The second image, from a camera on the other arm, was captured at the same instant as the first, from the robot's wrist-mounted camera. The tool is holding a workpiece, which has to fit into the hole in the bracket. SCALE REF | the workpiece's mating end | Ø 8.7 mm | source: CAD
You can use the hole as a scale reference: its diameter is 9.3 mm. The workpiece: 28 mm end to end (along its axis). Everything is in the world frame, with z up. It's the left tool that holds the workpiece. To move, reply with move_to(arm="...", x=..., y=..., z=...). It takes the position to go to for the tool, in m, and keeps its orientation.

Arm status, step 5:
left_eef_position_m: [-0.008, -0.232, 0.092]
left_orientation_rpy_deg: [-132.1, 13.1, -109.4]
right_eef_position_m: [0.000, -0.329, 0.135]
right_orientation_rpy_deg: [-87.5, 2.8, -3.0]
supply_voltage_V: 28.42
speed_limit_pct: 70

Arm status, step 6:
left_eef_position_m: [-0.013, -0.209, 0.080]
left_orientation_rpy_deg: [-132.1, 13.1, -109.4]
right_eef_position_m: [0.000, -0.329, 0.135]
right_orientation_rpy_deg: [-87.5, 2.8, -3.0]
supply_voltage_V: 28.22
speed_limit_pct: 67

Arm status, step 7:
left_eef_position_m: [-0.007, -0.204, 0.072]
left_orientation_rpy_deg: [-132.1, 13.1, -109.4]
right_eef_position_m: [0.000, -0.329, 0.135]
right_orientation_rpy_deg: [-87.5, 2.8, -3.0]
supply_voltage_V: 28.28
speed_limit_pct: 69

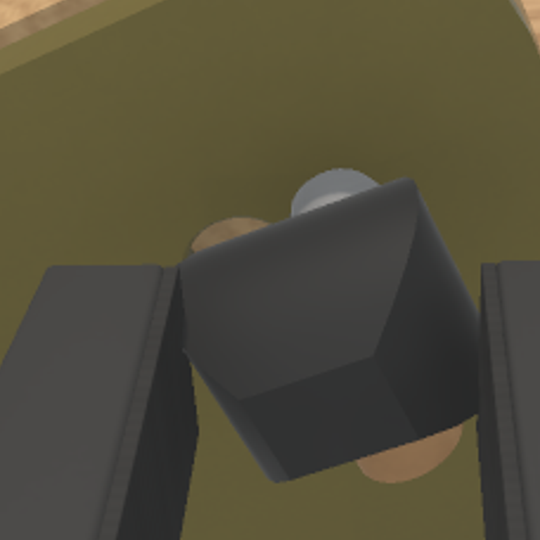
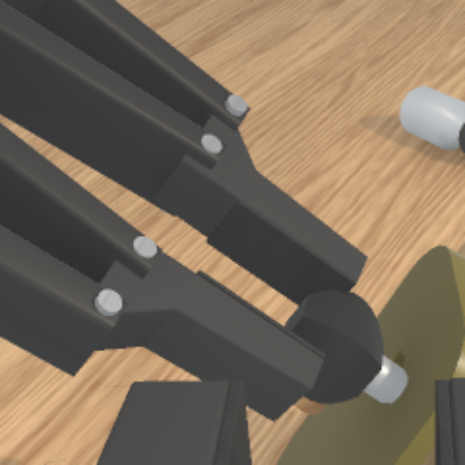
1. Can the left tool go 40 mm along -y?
move_to(arm="left", x=-0.007, y=-0.244, z=0.072)

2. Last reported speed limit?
69%
